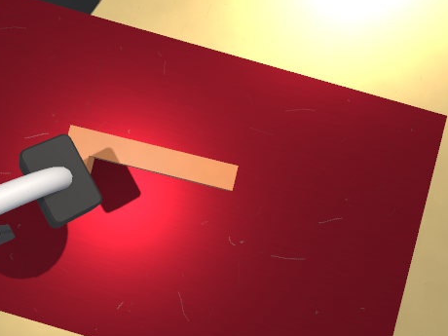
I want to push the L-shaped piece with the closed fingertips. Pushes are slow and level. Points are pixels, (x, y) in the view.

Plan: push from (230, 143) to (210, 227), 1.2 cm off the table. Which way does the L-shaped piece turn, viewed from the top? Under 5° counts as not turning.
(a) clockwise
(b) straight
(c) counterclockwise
a
